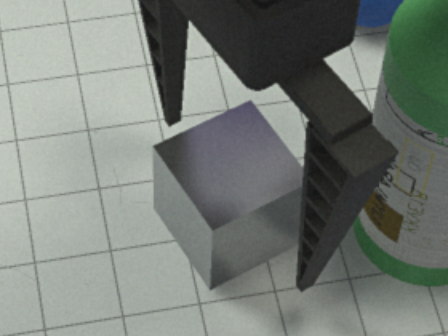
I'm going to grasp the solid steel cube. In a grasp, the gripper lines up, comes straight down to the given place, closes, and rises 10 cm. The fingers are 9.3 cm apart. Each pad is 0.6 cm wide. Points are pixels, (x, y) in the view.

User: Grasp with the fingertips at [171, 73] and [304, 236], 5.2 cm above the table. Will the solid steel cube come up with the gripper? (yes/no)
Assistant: no
